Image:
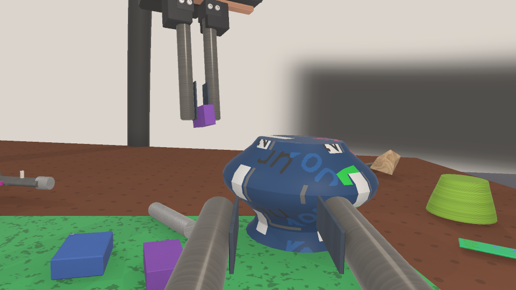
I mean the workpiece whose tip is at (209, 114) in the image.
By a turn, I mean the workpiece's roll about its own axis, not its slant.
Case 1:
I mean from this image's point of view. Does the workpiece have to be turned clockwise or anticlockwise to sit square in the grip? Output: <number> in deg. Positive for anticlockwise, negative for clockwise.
-4
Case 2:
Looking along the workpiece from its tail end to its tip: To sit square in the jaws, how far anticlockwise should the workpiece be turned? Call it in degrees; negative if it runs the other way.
4
